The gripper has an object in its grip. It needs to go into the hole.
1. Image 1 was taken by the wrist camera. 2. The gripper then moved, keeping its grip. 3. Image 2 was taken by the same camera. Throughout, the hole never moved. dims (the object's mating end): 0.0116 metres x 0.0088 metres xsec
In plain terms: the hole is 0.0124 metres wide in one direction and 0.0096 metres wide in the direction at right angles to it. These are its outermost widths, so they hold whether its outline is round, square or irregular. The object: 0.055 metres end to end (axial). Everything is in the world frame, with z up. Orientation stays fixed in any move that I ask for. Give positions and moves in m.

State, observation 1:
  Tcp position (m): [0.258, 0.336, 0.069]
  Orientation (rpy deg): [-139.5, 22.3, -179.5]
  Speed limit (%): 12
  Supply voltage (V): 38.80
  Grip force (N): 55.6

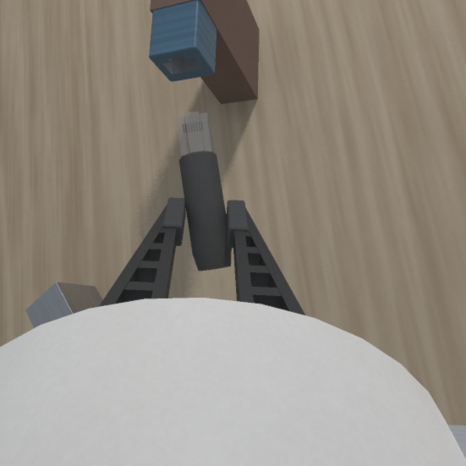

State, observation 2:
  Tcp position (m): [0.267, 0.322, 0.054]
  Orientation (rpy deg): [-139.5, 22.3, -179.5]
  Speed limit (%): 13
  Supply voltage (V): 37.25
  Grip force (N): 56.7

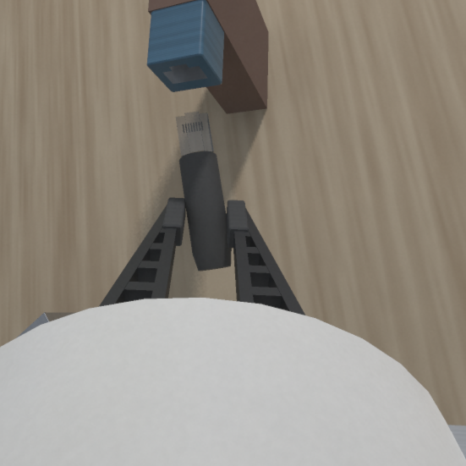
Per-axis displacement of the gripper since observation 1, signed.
[0.009, -0.014, -0.015]

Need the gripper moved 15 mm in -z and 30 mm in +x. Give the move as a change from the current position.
[0.030, 0.000, -0.015]
